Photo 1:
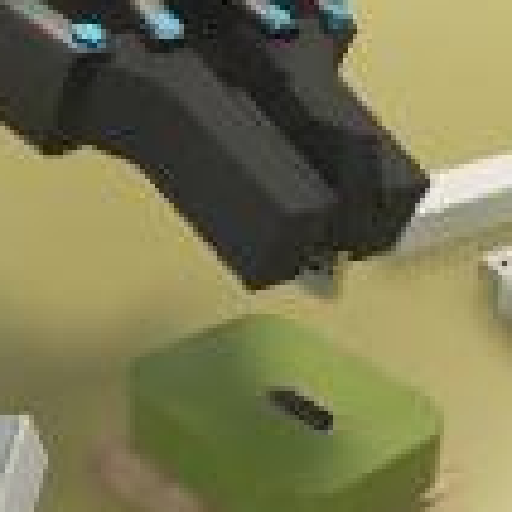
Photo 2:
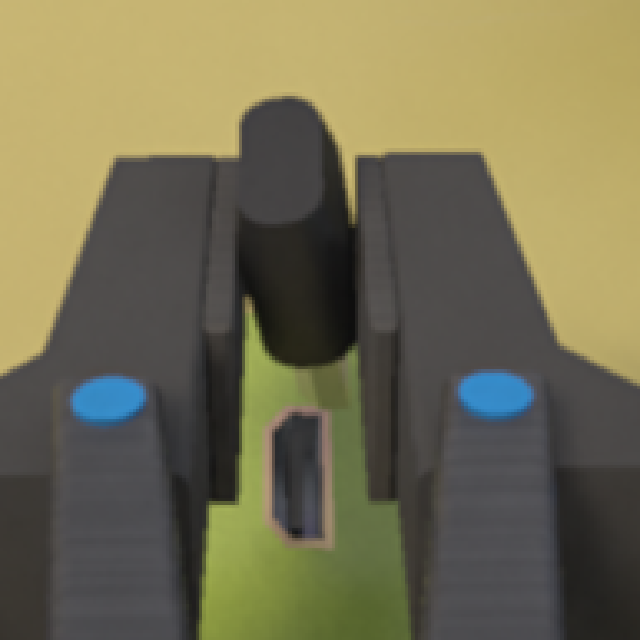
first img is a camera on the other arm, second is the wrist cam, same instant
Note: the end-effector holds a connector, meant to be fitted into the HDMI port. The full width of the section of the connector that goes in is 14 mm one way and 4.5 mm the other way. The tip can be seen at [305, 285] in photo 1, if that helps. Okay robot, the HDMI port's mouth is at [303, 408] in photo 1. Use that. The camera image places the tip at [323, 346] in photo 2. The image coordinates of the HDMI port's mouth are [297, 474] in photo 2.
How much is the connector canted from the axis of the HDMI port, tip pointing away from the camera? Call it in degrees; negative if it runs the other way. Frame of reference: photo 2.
2
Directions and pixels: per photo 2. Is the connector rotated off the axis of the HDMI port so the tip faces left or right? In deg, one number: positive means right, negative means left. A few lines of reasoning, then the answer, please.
Tip at [323, 346]
20 mm back along its center line: [292, 212]
If it were straight, that would be at [341, 210]
The difference has a component of 48.3 px left
At about 12.19 px/mm, that's 48.3 / 12.19 = 4.0 mm
Its rear end leans asin(4.0 / 20) = 12° that way, so its tip points right
So: 12
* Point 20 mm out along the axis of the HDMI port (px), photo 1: [309, 305]
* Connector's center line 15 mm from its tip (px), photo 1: [325, 196]
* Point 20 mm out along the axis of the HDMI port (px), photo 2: [310, 368]
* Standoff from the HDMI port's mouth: 23.9 mm
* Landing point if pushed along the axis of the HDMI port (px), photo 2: [306, 475]
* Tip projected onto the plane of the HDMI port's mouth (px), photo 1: [298, 409]
